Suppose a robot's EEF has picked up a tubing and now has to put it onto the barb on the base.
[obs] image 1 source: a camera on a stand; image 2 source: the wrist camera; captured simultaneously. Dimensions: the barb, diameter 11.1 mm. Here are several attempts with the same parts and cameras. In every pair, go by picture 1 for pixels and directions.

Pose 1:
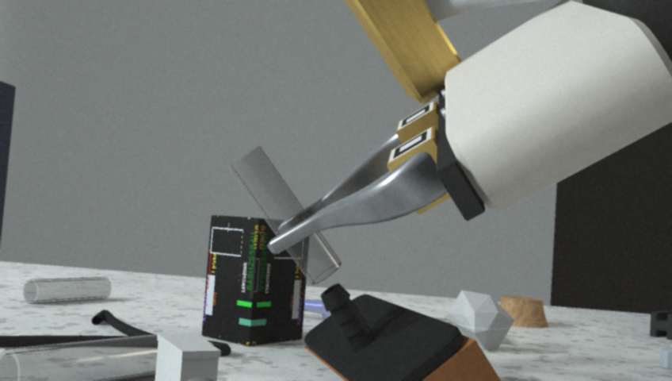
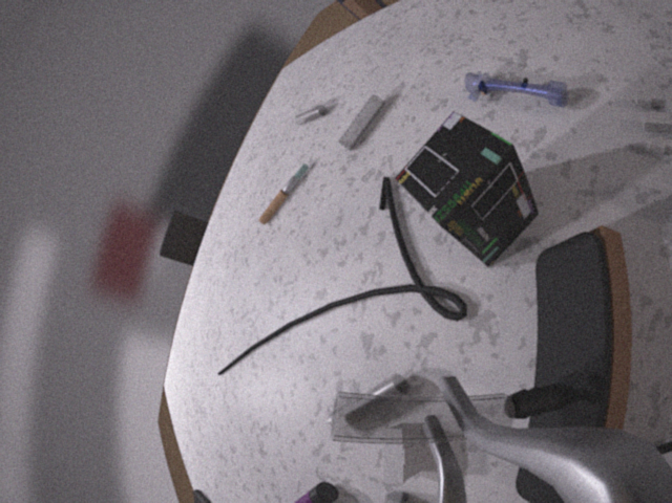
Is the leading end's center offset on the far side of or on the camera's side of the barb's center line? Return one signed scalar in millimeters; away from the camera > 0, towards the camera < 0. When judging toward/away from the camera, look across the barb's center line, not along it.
-1.1
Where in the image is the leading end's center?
(326, 273)
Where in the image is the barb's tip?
(330, 290)
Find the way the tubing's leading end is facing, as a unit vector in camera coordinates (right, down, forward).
[0.57, 0.82, 0.10]

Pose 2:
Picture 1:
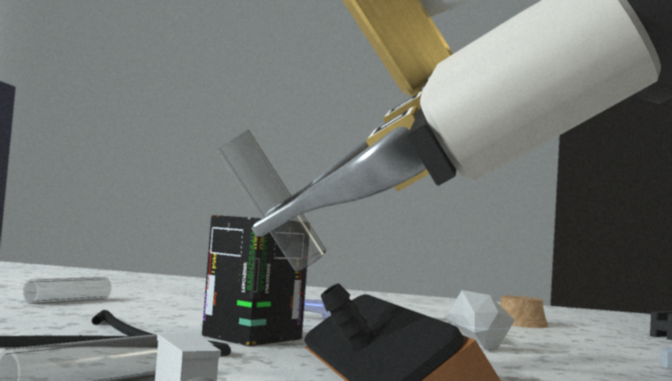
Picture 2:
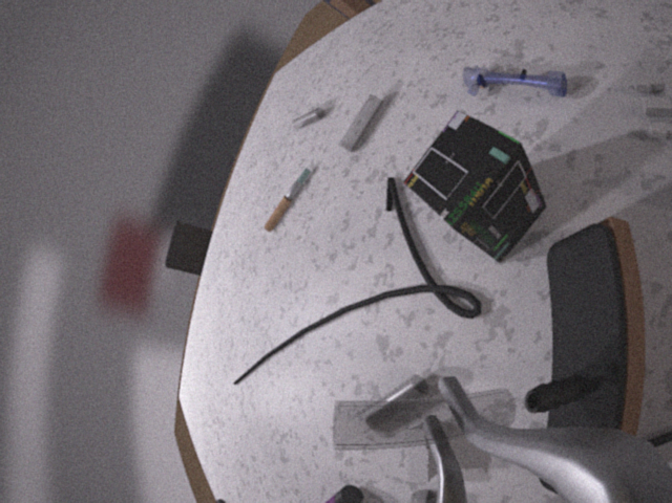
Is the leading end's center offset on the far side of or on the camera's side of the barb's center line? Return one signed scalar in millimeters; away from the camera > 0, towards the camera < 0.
0.0
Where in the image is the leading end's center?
(310, 260)
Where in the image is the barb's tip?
(330, 290)
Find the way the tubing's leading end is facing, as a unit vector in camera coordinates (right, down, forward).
[0.53, 0.84, 0.12]

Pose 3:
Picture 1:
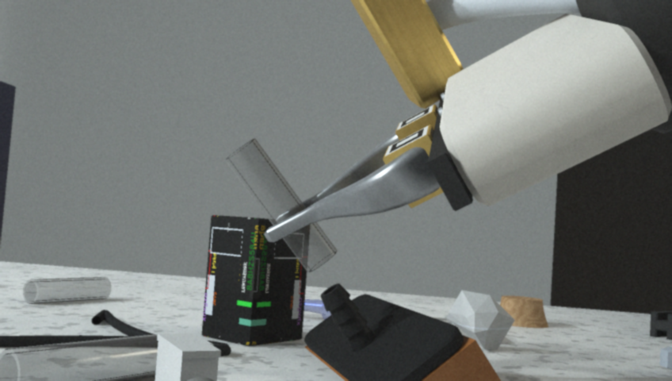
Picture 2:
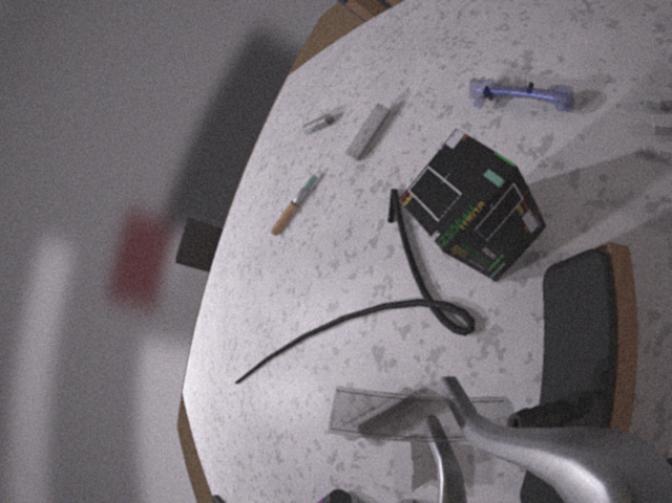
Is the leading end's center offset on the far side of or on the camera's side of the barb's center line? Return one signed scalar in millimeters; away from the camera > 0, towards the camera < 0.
5.9
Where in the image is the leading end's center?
(322, 261)
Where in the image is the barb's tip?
(330, 290)
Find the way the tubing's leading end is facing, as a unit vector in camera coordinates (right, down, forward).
[0.59, 0.81, 0.05]

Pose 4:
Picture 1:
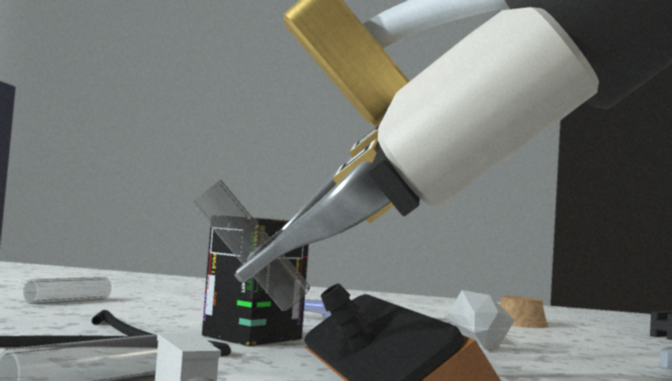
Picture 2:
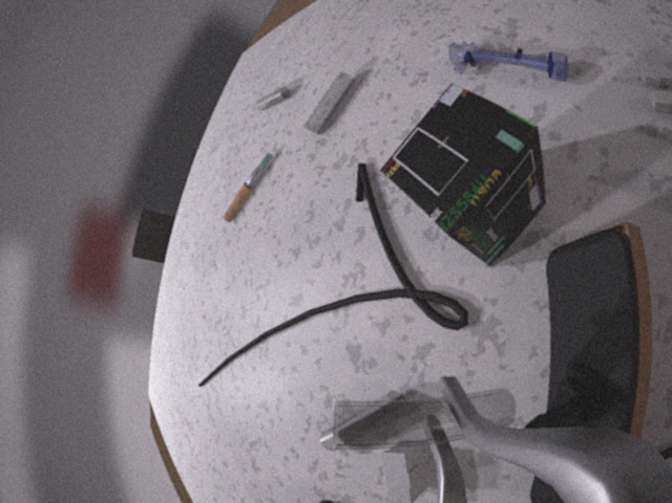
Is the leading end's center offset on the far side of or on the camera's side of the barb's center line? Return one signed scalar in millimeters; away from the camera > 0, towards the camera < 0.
5.8
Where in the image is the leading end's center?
(296, 298)
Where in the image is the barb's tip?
(330, 290)
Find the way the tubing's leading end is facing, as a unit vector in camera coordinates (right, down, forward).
[0.63, 0.77, 0.10]

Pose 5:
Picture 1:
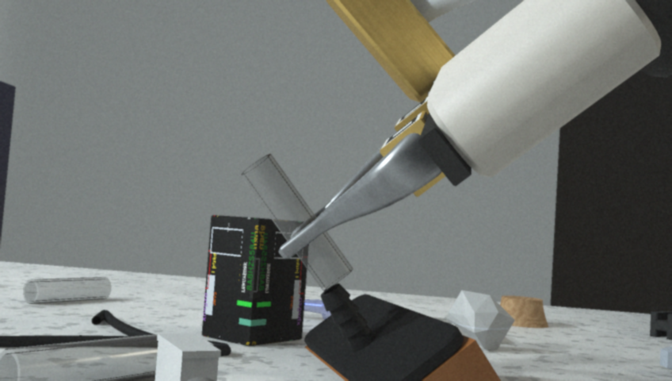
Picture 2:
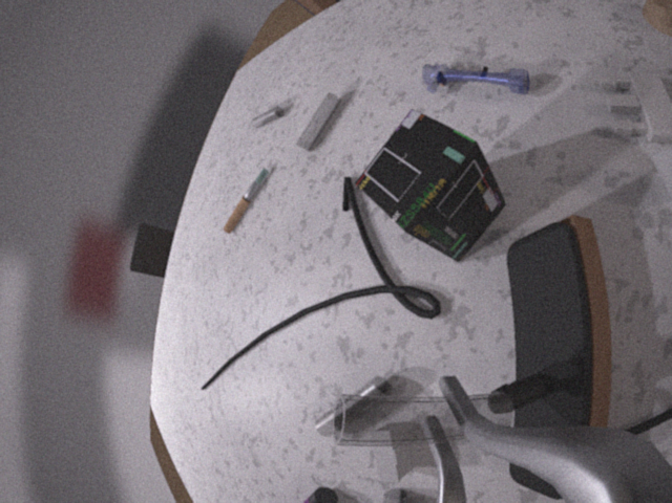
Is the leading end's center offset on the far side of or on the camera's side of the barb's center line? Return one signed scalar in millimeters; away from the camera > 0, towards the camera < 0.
-1.7
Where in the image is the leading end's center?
(338, 280)
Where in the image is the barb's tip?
(330, 290)
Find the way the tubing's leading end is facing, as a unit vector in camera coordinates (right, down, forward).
[0.58, 0.81, -0.02]

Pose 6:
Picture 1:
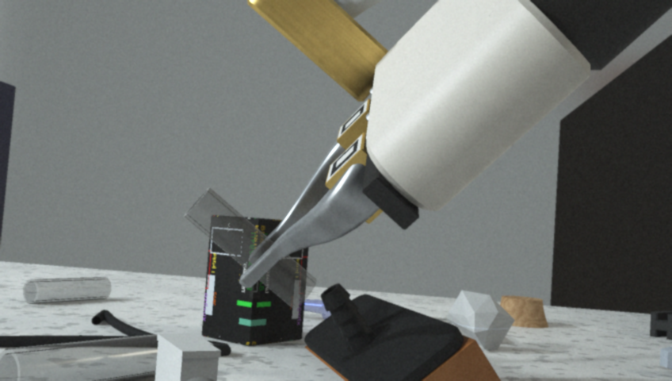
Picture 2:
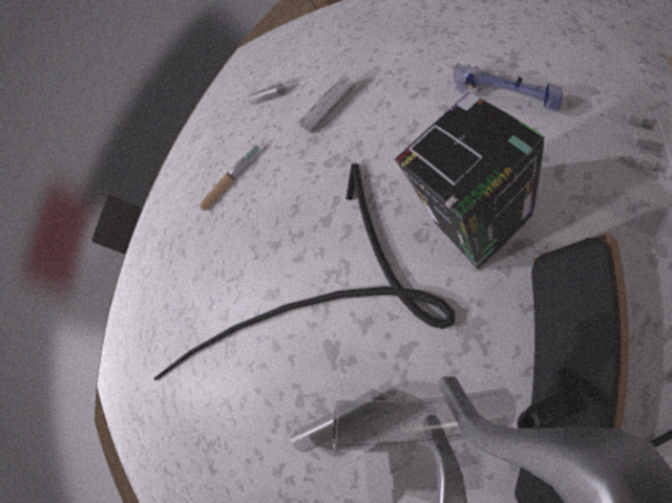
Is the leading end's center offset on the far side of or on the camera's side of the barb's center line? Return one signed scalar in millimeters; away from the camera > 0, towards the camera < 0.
3.5
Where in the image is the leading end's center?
(304, 293)
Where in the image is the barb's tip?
(330, 290)
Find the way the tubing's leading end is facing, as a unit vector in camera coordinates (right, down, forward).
[0.73, 0.66, 0.20]
